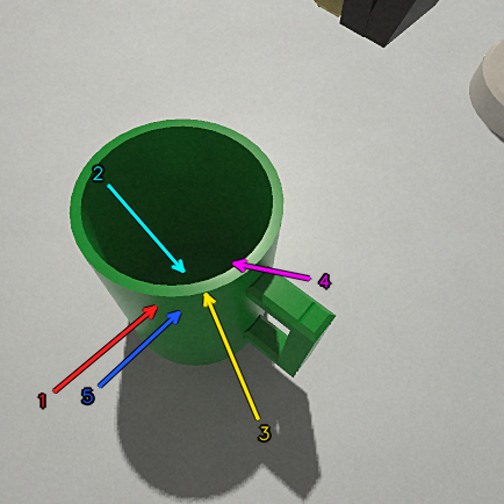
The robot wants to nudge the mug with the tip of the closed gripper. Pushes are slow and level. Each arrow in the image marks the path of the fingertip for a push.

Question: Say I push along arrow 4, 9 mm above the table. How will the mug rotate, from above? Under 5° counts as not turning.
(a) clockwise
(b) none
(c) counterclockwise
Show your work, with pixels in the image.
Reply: The push goes from (308, 278) to (235, 263).
In the image, it goes mostly left.
The center of mass is at (202, 274). Projected to the push's height, it's at (206, 299).
The push's line passes above the center of mass.
Pushing left, above the center of mass, turns it counterclockwise.
Answer: c
